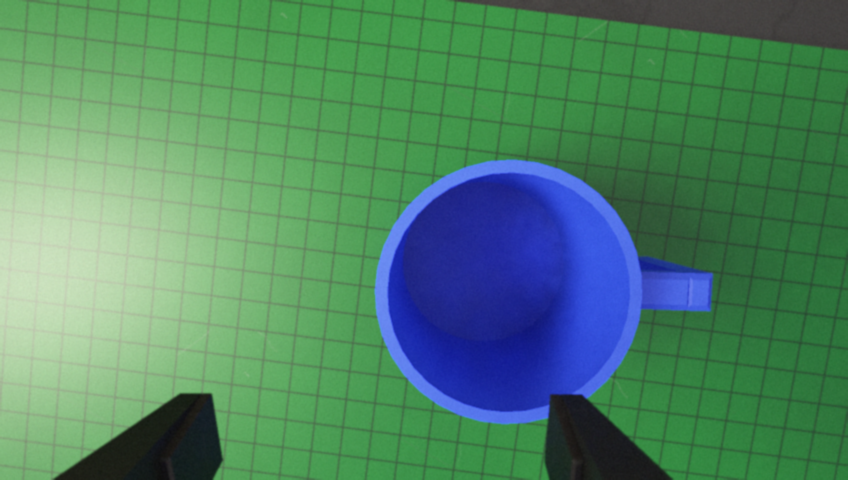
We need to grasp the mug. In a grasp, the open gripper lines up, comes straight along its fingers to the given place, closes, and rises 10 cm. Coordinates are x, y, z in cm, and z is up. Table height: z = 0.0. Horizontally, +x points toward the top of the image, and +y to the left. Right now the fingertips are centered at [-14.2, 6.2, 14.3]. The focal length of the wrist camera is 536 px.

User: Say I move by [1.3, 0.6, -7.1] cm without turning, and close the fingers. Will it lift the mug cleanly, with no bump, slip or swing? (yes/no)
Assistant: yes

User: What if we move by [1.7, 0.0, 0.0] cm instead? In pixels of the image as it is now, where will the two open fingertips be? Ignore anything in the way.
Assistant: [216, 341] and [547, 342]

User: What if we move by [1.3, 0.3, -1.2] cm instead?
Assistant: [224, 345] and [521, 345]
